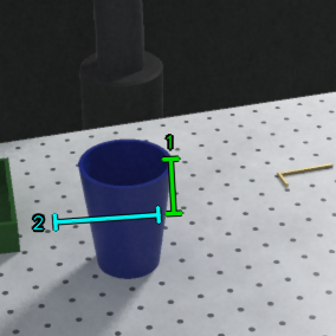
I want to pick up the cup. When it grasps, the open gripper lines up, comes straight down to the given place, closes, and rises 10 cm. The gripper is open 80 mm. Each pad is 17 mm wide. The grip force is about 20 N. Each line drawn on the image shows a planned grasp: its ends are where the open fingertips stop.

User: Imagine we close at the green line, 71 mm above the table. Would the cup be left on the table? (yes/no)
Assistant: yes
